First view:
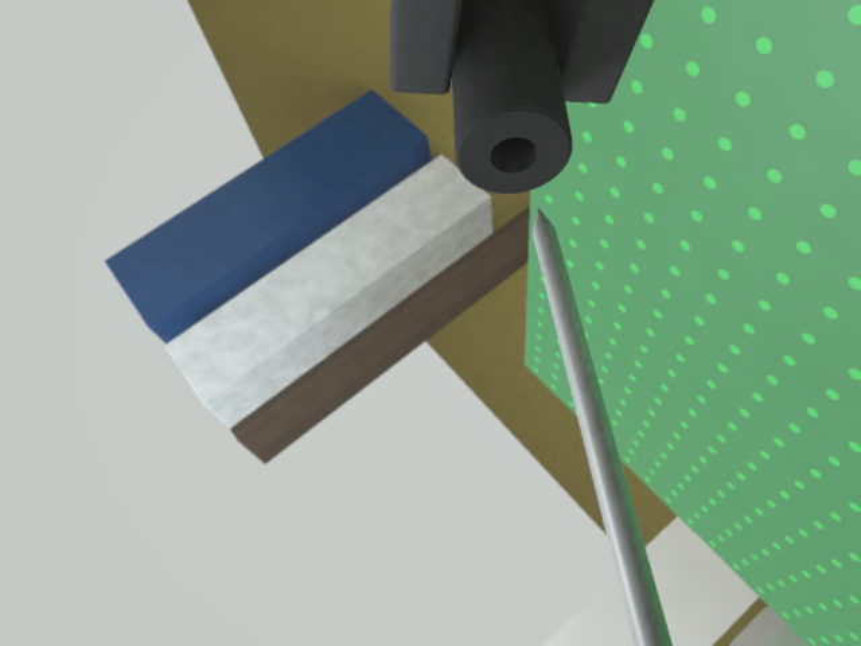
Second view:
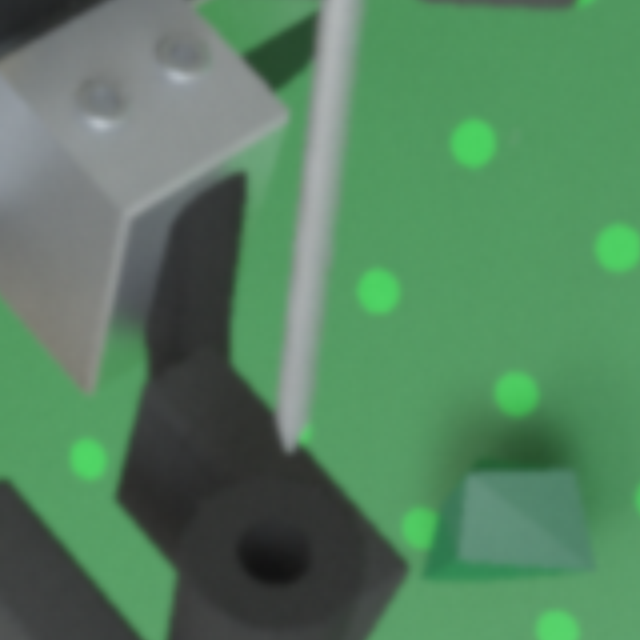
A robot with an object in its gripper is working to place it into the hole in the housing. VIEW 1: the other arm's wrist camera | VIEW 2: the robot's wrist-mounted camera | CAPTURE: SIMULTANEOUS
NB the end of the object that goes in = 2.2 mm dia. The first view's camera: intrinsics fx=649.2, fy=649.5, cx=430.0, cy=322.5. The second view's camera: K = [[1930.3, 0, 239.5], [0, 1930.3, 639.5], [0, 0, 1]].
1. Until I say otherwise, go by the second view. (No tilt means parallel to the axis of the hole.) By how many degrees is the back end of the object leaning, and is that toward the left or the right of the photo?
4°, toward the left.
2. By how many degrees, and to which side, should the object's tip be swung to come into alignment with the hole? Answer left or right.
4 degrees, left
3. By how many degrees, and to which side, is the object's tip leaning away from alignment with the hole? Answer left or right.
4 degrees, right
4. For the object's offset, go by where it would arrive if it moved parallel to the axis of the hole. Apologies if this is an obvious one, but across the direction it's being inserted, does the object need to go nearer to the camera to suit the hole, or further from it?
nearer
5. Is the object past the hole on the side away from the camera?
Yes
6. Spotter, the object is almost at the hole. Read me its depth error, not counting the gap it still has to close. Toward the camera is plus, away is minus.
-2.1 mm
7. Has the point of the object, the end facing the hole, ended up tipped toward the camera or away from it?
Toward the camera
